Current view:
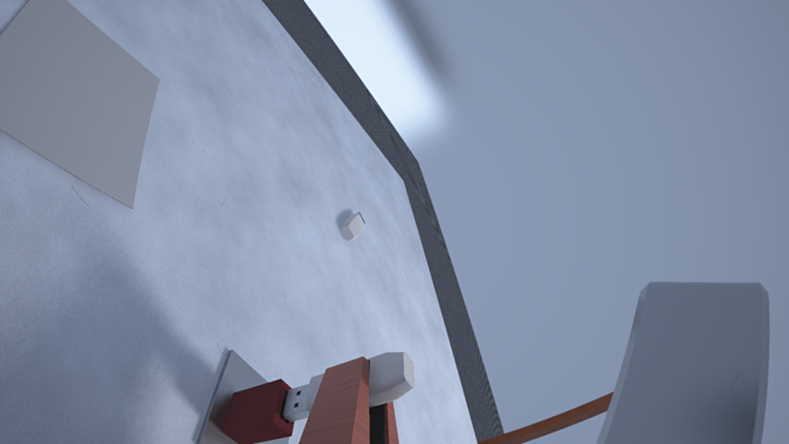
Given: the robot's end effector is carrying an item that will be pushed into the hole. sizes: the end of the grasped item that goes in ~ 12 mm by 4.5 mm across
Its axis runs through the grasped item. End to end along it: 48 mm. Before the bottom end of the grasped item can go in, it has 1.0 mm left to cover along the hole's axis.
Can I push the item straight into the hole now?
Yes. It's lined up and straight, so guide it straight in.
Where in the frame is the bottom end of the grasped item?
[289, 405]
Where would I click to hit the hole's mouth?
[287, 406]
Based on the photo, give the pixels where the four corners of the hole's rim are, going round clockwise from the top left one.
[285, 389], [294, 396], [288, 424], [279, 417]
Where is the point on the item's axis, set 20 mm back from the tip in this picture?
[334, 393]
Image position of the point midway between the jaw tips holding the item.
[359, 374]
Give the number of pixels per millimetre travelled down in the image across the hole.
2.7
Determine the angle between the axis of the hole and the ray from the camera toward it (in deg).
52.8
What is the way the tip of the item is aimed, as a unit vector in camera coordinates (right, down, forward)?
[-0.88, 0.41, 0.25]
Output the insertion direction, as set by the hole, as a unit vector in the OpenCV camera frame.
[-0.88, 0.41, 0.24]
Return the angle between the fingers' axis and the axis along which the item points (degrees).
89.8
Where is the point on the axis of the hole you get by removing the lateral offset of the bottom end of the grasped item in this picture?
[289, 406]
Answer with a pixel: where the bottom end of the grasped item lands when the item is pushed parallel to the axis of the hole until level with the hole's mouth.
[286, 406]
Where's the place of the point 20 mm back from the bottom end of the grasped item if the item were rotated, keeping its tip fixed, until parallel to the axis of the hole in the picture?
[334, 393]
